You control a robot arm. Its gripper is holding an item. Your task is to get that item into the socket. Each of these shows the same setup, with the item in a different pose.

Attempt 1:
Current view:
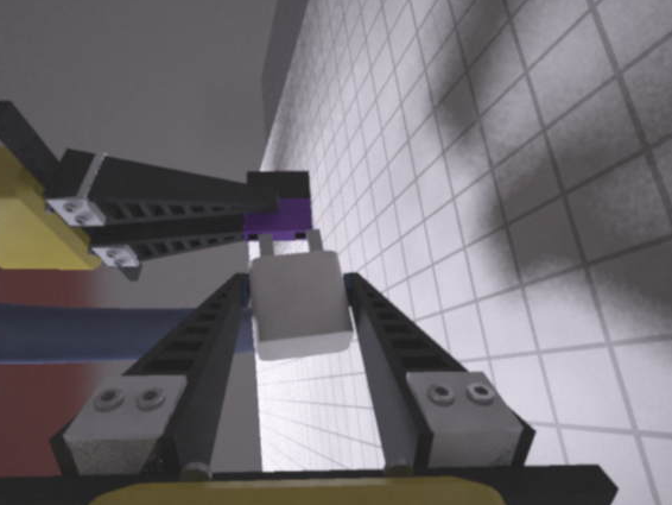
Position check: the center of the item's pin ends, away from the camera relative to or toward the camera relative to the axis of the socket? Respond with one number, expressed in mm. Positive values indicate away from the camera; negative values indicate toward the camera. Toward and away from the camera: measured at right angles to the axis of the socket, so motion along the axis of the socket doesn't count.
-5.0
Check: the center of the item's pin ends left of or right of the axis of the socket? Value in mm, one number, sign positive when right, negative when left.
4.6
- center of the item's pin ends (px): (289, 233)
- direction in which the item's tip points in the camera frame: [-0.14, -0.87, 0.48]
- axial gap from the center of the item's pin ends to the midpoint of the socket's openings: 2.3 mm

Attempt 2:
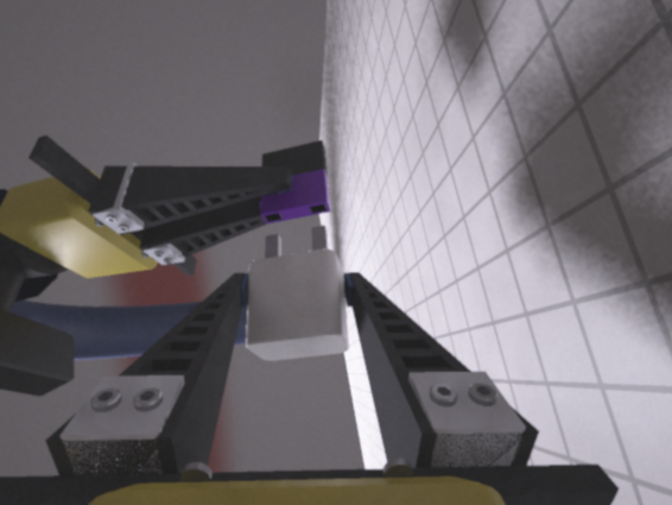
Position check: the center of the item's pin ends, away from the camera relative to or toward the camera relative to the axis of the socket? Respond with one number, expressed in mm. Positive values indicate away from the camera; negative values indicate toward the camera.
0.1
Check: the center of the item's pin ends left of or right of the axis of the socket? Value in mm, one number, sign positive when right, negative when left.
0.0
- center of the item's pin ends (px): (295, 232)
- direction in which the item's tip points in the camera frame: [-0.04, -0.89, 0.46]
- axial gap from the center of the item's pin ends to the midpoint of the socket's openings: 10.9 mm

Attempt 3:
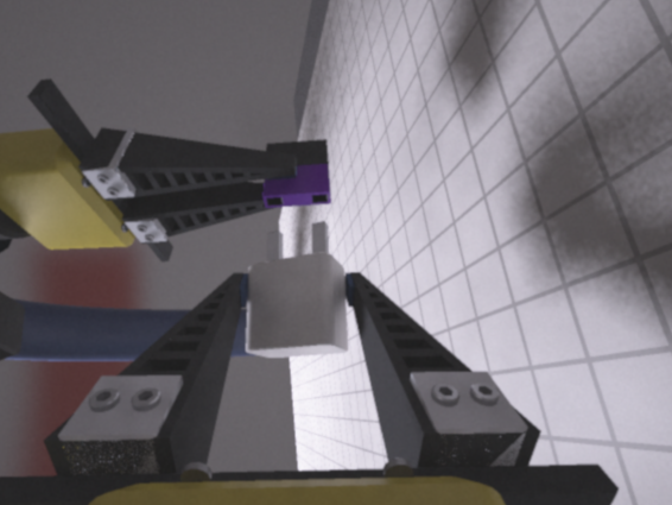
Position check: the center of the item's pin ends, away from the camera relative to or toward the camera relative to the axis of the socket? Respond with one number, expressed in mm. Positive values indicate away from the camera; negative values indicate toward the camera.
-2.3
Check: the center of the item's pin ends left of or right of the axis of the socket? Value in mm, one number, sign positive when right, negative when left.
-0.3
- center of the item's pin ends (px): (296, 228)
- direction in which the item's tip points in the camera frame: [-0.02, -0.95, 0.32]
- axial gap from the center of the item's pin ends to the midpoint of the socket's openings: 19.8 mm

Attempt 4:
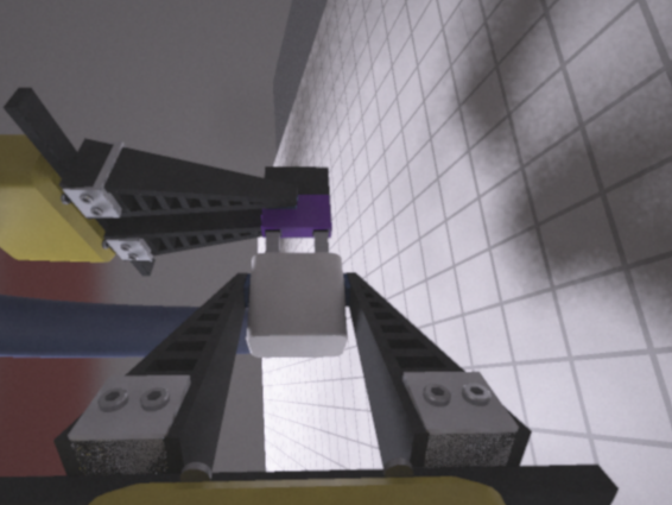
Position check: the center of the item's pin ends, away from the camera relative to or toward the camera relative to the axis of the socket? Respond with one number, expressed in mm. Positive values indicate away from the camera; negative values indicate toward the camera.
0.0
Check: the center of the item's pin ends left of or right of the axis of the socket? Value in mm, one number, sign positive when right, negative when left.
0.0
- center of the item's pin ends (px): (297, 233)
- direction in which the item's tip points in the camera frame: [-0.02, -0.86, 0.51]
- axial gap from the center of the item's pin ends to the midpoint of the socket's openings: 0.7 mm
